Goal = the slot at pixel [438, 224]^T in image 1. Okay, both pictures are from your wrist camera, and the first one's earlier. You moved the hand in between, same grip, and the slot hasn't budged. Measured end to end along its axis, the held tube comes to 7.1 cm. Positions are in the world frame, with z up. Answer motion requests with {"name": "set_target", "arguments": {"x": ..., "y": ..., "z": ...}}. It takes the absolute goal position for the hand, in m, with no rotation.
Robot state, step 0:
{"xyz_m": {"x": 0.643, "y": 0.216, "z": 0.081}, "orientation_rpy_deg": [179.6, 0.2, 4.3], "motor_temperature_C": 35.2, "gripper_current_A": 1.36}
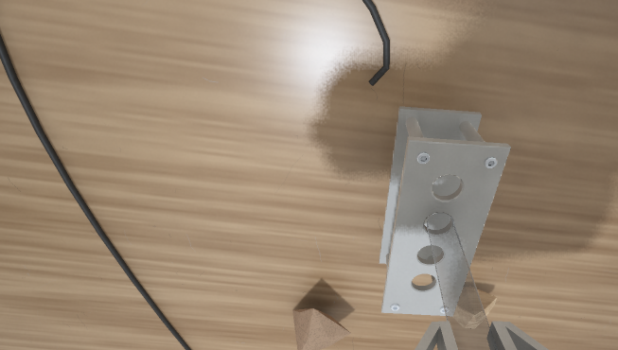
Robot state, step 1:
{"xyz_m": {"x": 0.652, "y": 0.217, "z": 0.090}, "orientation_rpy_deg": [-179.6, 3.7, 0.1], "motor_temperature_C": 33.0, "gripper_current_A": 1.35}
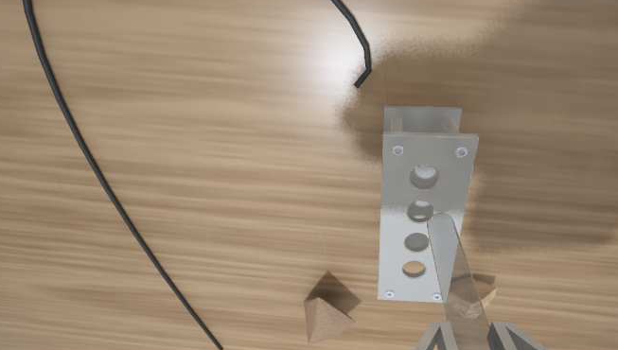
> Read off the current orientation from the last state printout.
[-179.6, 3.7, 0.1]
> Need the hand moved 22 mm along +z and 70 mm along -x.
{"name": "set_target", "arguments": {"x": 0.582, "y": 0.217, "z": 0.112}}
